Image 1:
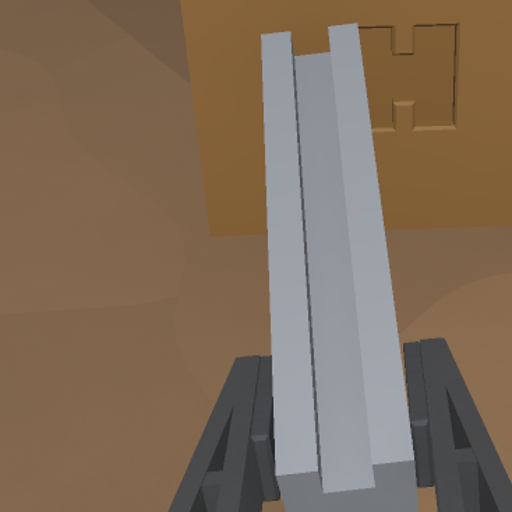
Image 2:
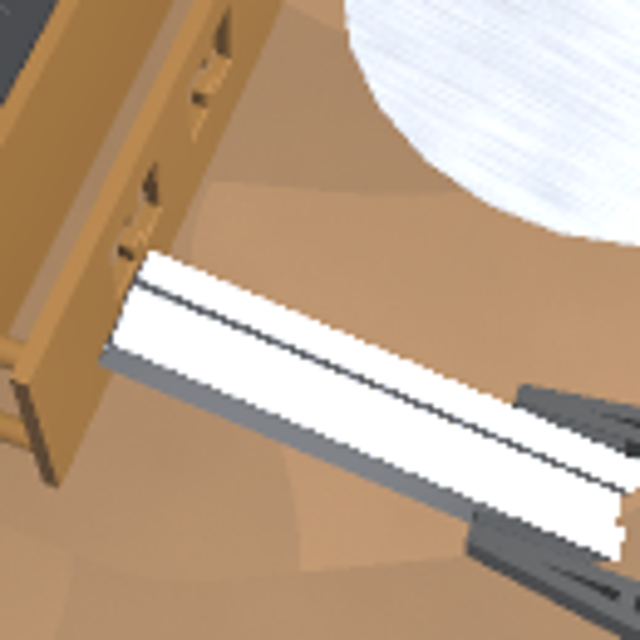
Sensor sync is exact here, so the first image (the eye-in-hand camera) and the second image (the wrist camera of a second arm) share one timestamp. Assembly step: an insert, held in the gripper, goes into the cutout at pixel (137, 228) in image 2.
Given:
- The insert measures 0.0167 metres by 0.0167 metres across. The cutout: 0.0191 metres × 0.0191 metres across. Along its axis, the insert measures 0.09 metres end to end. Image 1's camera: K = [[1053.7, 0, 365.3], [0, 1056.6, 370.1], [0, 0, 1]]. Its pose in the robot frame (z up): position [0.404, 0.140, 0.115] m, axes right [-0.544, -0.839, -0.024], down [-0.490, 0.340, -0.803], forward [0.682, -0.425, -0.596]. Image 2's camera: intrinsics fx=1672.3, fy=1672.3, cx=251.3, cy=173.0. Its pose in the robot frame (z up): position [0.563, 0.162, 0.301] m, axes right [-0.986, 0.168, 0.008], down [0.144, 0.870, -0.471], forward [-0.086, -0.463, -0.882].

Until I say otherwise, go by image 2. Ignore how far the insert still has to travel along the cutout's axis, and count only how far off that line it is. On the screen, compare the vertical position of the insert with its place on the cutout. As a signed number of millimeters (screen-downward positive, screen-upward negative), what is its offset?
+13.4 mm

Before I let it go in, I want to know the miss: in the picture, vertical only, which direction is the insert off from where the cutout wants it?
Down

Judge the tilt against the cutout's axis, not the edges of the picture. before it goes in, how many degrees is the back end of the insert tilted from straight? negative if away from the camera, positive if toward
-15.1°

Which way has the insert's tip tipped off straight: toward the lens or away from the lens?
Toward the lens, by 15.1°.

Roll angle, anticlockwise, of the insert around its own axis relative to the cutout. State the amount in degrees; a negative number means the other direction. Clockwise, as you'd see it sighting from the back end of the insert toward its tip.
4.3

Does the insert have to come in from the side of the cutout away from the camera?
No

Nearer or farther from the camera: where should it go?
farther
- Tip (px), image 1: [315, 69]
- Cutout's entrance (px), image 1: [404, 79]
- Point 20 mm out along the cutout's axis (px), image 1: [411, 124]
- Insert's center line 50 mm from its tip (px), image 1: [332, 273]
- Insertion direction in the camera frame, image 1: [-0.03, -0.59, 0.80]
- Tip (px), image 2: [123, 308]
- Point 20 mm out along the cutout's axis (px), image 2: [245, 267]
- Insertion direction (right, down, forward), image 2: [-0.93, -0.33, 0.17]
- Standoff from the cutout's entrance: 0.46 cm
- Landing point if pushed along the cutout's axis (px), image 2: [97, 298]
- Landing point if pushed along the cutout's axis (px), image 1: [315, 60]

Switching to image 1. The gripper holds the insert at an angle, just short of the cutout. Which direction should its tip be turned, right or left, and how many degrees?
Right, 1.8 degrees

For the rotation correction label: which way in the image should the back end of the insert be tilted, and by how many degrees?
Left, 1.8°

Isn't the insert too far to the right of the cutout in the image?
No

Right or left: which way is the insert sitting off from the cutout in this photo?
left
